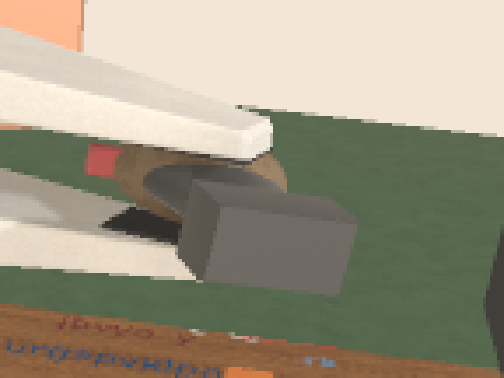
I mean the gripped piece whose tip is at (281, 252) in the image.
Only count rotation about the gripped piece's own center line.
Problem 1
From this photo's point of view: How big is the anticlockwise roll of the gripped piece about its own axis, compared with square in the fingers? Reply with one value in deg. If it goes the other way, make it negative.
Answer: -7.9
